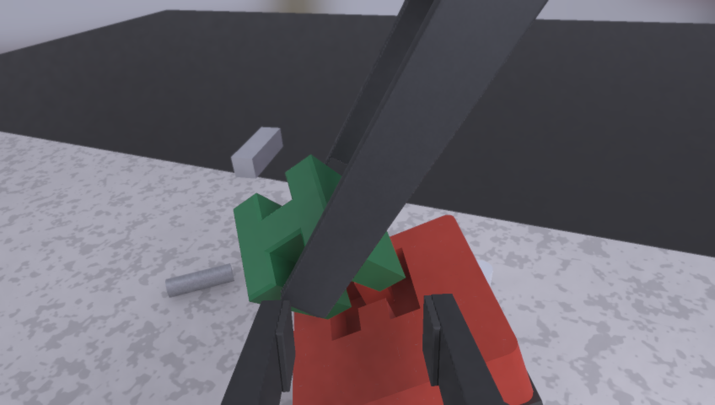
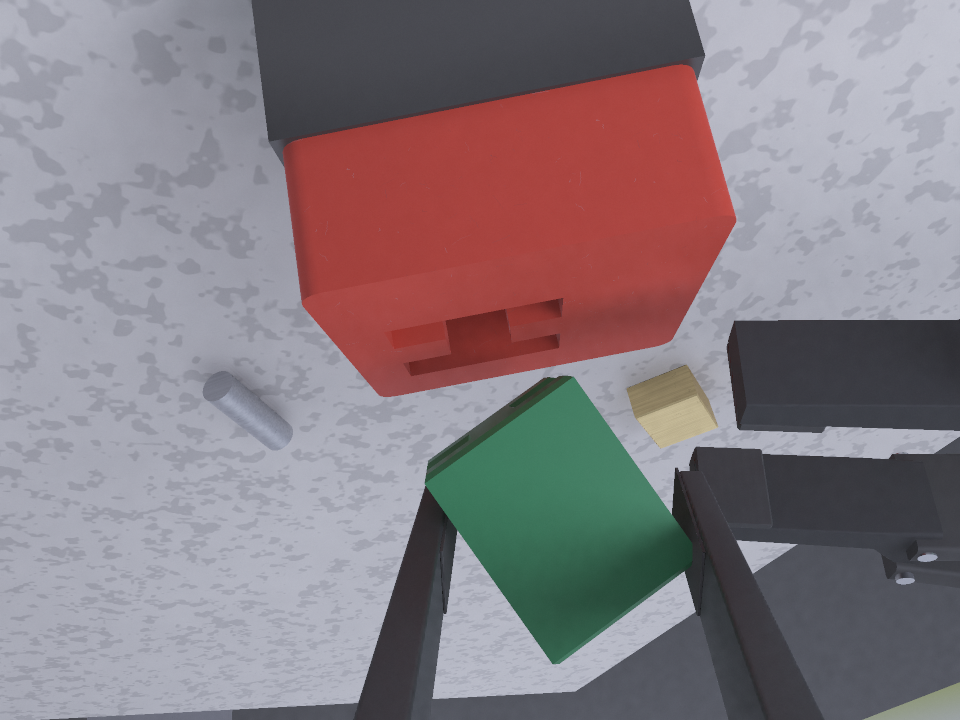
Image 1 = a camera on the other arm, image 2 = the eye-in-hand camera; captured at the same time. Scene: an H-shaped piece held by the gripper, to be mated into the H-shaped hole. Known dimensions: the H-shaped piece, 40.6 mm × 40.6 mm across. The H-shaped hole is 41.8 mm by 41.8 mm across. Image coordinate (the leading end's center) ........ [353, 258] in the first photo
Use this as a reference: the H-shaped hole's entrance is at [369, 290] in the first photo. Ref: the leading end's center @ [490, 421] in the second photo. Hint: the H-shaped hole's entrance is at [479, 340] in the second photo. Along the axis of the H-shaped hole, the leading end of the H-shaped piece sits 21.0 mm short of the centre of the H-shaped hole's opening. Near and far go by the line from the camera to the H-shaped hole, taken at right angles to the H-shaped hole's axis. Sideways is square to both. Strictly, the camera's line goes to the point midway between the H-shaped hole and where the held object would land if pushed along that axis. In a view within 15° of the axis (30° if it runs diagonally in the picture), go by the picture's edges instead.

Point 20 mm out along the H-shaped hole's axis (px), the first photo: [353, 262]
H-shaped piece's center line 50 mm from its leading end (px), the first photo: [280, 225]
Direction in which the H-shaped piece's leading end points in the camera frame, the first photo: [0.52, 0.34, 0.78]
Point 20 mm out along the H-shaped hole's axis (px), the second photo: [493, 417]
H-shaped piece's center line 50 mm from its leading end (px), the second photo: [608, 587]
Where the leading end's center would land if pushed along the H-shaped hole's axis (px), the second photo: [475, 340]
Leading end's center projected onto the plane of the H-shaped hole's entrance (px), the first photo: [370, 289]

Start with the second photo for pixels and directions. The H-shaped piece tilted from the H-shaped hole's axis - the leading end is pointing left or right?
Left

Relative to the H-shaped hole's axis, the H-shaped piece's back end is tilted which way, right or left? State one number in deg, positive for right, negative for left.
25

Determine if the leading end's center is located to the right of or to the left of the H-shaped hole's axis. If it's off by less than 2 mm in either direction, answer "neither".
neither

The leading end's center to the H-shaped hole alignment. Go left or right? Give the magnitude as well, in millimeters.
Right, 1 mm

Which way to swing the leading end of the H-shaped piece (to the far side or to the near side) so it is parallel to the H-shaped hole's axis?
Far side

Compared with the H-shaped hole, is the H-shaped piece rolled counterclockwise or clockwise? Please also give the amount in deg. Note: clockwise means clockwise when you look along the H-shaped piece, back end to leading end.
Clockwise, 1 degree

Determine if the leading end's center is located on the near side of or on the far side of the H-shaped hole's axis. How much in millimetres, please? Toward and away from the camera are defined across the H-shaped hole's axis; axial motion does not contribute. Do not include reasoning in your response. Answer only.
Near side, 1 mm
